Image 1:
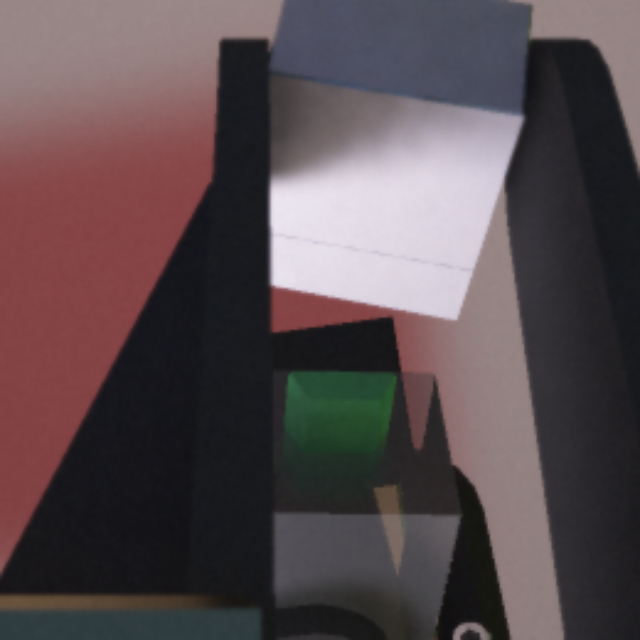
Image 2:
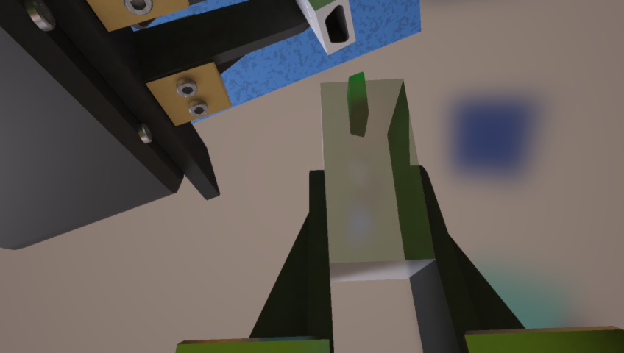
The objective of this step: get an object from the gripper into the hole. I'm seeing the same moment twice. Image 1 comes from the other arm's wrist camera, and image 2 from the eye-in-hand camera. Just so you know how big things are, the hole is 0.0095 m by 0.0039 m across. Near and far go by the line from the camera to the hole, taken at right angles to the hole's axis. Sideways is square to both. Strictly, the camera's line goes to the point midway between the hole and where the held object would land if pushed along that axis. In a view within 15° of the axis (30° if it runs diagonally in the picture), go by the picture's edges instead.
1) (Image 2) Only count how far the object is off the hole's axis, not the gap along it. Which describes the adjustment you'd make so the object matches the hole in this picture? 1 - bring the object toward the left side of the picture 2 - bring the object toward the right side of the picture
2
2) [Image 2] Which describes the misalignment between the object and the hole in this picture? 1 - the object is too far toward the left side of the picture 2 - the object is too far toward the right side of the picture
1
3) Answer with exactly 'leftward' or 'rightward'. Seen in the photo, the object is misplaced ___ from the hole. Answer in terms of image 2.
leftward
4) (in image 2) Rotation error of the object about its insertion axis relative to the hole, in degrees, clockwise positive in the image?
+12.2
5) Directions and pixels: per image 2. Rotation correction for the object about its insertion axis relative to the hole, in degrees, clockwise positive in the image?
-12.2
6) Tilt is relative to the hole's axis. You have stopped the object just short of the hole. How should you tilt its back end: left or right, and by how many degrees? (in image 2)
Right, 19.4°
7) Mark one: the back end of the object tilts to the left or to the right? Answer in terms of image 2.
left
